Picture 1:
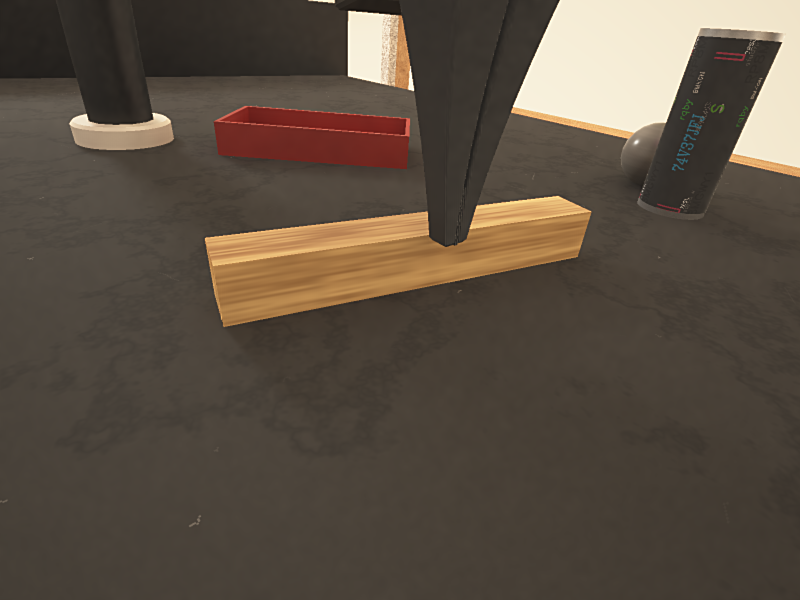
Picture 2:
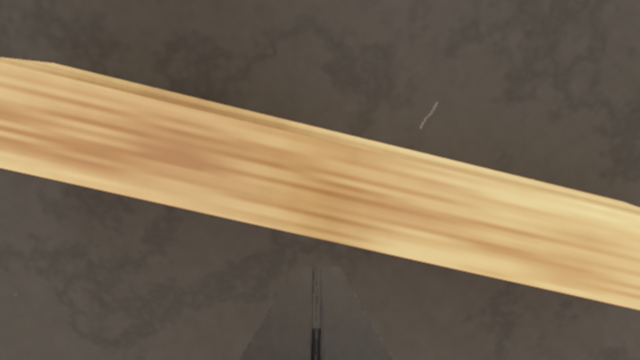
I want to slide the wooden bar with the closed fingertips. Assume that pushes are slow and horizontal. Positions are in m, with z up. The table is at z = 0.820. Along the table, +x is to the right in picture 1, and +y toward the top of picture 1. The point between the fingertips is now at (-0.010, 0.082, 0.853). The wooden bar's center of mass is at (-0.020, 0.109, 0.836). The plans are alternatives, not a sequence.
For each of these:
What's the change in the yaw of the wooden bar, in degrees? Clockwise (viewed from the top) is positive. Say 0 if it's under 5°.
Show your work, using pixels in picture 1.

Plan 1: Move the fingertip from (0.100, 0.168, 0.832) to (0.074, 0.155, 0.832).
Center of mass: (422, 249)
Path: (591, 227) to (559, 233)
The line of the push goes through the center of mass.
That leaves almost no lever to turn it.
Answer: 0

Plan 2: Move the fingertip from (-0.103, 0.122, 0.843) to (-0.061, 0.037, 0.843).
Center of mass: (422, 249)
Path: (277, 218) to (332, 301)
Looking along the push, its line passes 0.069 m right of the center of mass.
Pushing on the right turns it counterclockwise.
Answer: -29

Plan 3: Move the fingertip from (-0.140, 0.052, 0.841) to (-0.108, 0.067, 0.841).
Center of mass: (422, 249)
Path: (155, 277) to (240, 265)
The line of the push goes through the center of mass.
That leaves almost no lever to turn it.
Answer: 0

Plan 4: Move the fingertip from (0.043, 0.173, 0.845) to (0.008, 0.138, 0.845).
Center of mass: (422, 249)
Path: (511, 201) to (467, 217)
Looking along the push, its line passes 0.001 m right of the center of mass.
That leaves almost no lever to turn it.
Answer: 0

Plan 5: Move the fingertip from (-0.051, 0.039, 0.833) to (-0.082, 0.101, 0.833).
Center of mass: (422, 249)
Path: (355, 319) to (309, 252)
Looking along the push, its line passes 0.059 m left of the center of mass.
Pushing on the left turns it clockwise.
Answer: 20
